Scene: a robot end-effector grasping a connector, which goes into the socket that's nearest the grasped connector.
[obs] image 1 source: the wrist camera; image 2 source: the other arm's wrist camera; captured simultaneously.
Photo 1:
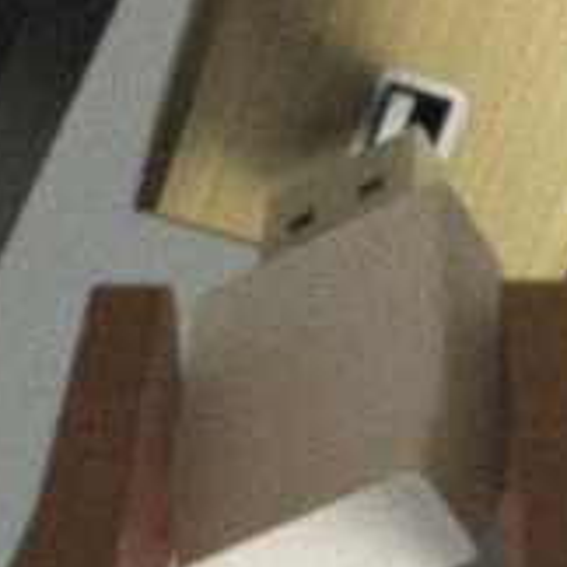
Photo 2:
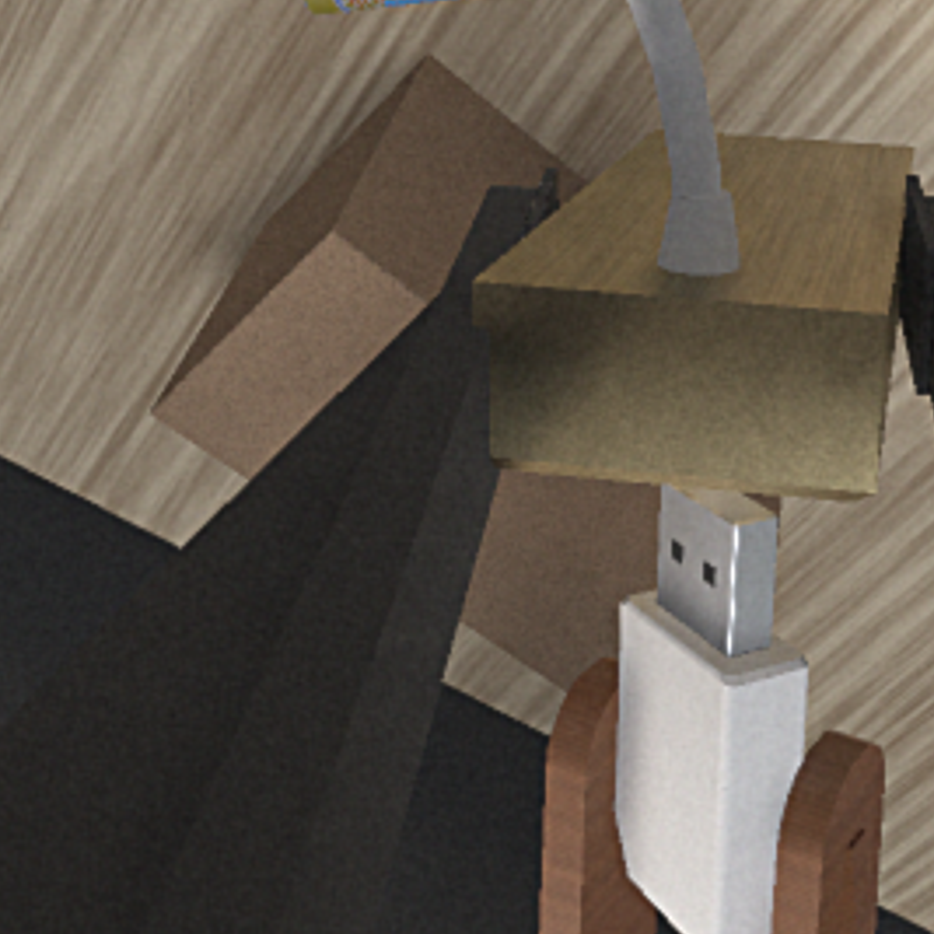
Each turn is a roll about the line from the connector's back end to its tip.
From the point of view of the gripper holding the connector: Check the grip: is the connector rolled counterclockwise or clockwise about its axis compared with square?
Counterclockwise

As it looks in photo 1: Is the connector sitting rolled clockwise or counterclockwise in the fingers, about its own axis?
Counterclockwise

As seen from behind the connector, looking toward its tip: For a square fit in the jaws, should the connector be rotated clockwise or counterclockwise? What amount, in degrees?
Clockwise, 29°
